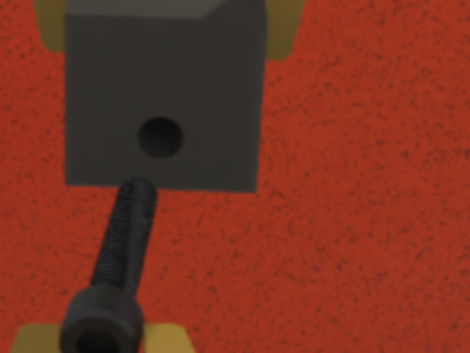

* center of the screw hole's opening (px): (160, 137)
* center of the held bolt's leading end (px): (138, 194)
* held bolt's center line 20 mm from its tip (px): (117, 273)
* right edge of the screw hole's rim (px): (184, 139)
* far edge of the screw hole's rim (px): (159, 158)
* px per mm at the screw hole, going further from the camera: 6.2
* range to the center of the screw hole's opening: 17.5 cm
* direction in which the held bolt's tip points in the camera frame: [0.14, -0.35, 0.93]
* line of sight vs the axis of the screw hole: 28°
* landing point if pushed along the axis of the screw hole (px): (140, 167)
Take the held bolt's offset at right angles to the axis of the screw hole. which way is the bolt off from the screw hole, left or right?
left
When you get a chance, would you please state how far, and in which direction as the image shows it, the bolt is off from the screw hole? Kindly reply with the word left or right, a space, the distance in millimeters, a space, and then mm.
left 2.6 mm
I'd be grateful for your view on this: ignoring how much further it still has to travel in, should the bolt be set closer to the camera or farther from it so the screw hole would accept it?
closer
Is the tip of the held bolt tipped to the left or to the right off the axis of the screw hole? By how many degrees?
5° right
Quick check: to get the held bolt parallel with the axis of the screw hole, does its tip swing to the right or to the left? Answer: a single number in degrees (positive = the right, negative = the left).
-5
